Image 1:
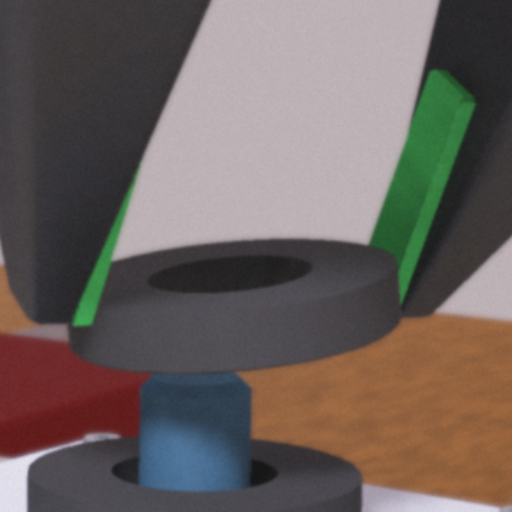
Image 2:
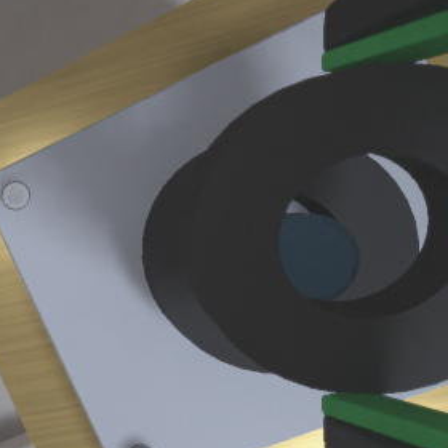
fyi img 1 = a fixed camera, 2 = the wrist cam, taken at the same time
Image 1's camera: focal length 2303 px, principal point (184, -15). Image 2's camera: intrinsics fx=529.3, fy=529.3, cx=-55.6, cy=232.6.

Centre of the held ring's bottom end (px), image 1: (235, 330)
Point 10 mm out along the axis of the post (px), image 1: (197, 287)
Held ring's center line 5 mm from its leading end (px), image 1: (231, 286)
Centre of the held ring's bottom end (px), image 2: (340, 228)
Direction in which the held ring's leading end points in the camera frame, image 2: [0.18, -0.18, 0.97]
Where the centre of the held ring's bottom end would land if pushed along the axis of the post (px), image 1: (234, 374)
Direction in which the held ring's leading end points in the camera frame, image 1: [0.09, 0.99, 0.09]
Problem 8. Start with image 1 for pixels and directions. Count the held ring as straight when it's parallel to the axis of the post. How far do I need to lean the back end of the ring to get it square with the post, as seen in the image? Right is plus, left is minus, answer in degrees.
6°
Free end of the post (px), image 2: (312, 260)
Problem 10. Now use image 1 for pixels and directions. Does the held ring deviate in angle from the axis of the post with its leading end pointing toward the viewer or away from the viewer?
Away
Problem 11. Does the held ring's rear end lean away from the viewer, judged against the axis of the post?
No
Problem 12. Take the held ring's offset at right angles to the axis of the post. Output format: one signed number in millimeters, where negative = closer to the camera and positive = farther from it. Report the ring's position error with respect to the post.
1.7
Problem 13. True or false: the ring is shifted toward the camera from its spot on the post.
False
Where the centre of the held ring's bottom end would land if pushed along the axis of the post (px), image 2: (319, 226)
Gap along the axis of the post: 5.0 mm
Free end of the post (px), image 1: (196, 376)
